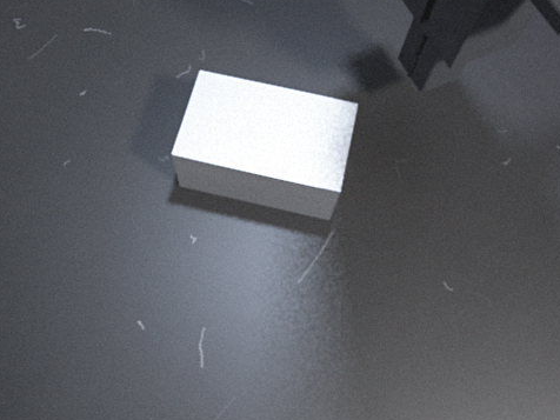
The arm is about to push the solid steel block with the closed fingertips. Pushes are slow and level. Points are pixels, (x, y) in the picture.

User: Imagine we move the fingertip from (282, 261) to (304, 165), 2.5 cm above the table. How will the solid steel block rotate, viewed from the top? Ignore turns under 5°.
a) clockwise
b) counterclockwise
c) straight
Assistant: b
